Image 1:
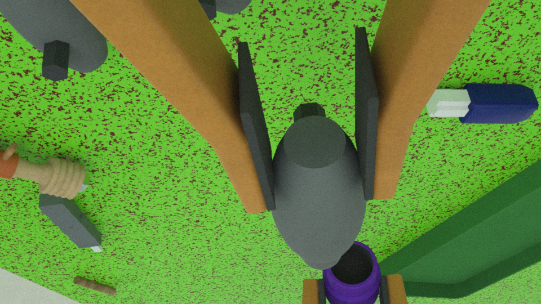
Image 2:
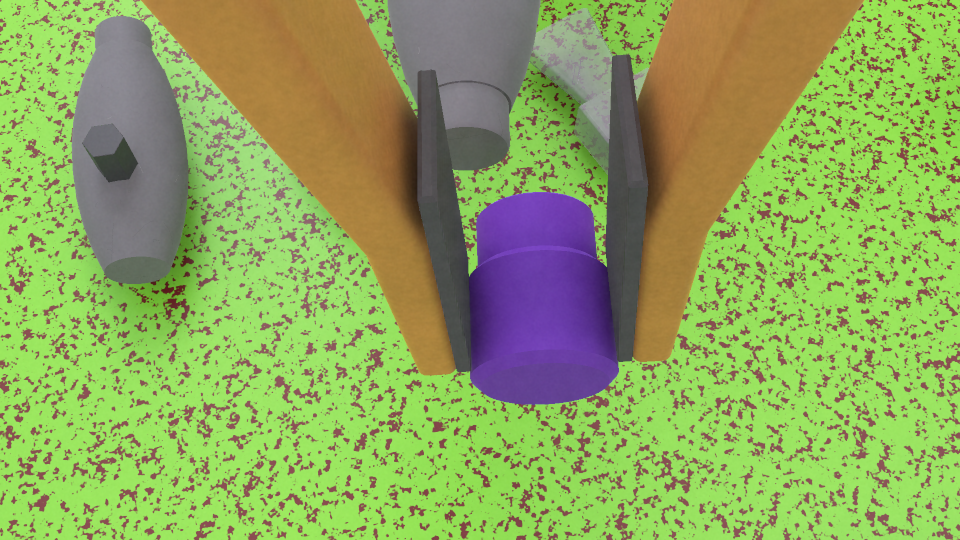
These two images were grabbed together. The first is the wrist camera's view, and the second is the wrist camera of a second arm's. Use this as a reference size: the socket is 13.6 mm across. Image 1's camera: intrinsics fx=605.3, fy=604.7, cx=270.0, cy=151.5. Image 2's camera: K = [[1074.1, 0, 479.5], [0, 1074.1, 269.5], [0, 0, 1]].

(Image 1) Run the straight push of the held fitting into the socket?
Not yet. Move the held fitting 9.1 mm right. Then guide it straight in.

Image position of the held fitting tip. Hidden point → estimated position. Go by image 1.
(321, 250)

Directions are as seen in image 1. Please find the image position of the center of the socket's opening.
(351, 263)

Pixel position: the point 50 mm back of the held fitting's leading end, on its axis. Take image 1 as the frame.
(316, 169)

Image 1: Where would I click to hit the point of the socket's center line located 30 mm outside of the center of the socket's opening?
(351, 225)

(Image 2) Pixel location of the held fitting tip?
(466, 149)

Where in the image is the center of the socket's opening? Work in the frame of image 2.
(534, 218)

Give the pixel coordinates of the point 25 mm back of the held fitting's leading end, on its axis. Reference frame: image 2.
(464, 8)

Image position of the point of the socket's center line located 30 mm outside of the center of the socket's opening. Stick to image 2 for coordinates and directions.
(523, 40)

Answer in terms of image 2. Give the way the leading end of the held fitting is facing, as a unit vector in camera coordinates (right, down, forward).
[0.02, 0.91, -0.42]

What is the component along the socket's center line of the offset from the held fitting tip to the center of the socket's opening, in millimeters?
12.0 mm

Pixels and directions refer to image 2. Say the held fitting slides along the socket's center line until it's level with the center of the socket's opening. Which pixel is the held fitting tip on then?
(468, 224)

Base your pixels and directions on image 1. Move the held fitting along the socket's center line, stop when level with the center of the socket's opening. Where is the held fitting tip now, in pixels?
(322, 264)
